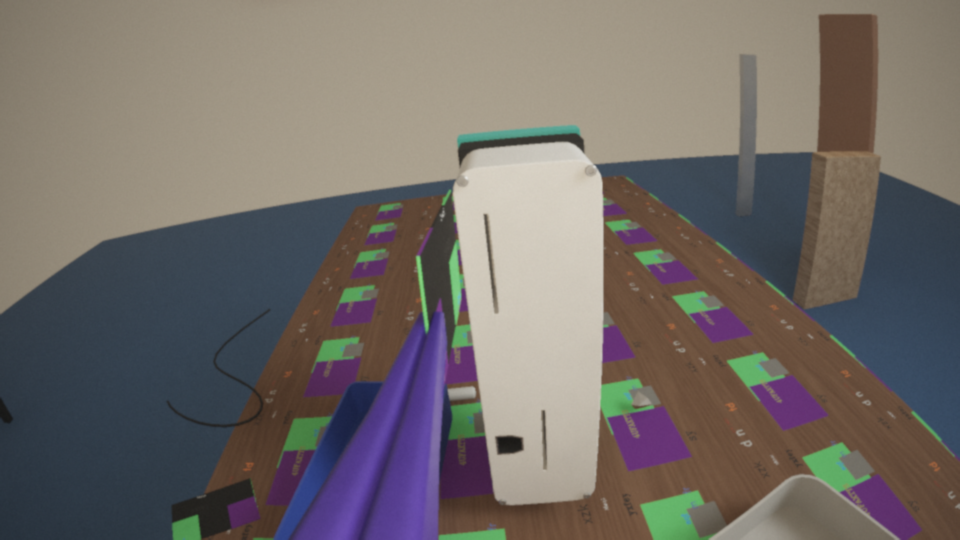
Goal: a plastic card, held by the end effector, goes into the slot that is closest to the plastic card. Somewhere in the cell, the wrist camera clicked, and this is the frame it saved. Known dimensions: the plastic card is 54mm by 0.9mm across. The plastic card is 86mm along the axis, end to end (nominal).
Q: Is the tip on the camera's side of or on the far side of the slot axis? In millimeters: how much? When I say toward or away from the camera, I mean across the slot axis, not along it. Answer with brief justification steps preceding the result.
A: Tip at (455, 246), slot at (491, 266)
Gap along the axis ≈ 15.3 mm
Pushed straight in, it lands at (458, 234)
Its miss has a component of 27.2 px towards the camera
Scale that way ≈ 1.85 px/mm
Offset = 27.2 / 1.85 = 14.7 mm
So: Camera's side, 14.7 mm
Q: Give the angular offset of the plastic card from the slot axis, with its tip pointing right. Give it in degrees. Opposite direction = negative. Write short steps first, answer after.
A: Tip at (455, 246)
50 mm back along its center line: (442, 291)
If it were straight, that would be at (444, 296)
The difference has a component of 2.5 px left
At about 2.7 px/mm, that's 2.5 / 2.7 = 0.9 mm
Its rear end leans asin(0.9 / 50) = 1° that way, so its tip points right
So: 1
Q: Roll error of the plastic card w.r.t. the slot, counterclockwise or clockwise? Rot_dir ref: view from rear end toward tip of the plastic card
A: Clockwise
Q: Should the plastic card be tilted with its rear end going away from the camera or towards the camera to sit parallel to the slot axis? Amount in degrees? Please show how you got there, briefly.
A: If it were straight, the plastic card would be seen about 22° from end-on
It's seen about 20° from end-on
Its rear end leans 22 - 20 = 2° towards the camera, so its tip points away from the camera
So: Away, 2°
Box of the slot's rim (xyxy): [483, 213, 498, 314]
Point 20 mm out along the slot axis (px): (490, 283)
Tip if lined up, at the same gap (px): (490, 279)
